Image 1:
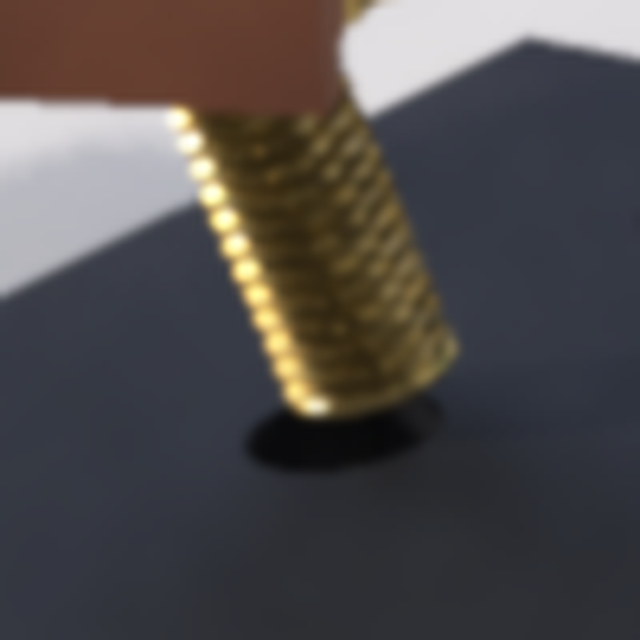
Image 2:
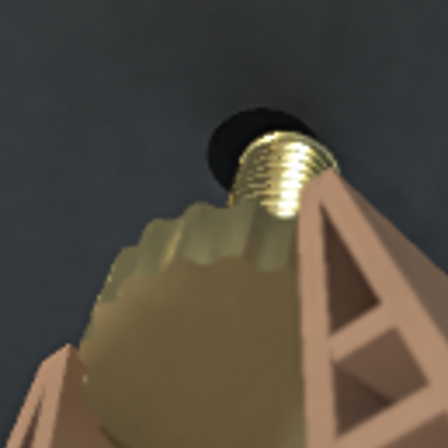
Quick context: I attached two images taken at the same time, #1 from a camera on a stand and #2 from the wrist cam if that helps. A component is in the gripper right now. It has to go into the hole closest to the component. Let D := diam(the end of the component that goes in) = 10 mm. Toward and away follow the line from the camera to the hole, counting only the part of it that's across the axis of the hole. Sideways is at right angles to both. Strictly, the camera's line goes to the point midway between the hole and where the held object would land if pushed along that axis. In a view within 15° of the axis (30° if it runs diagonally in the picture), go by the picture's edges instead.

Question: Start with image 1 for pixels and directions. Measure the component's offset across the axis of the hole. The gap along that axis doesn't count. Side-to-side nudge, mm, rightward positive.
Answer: -2.3 mm
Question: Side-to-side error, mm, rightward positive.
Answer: 2.3 mm
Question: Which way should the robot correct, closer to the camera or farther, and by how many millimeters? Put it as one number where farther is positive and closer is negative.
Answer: -1.1 mm
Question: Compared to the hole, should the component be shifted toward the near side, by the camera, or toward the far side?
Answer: Toward the near side, 1.1 mm.
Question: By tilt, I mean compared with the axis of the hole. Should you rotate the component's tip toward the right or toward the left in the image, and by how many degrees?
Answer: Toward the left, 8°
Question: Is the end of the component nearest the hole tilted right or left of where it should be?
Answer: right
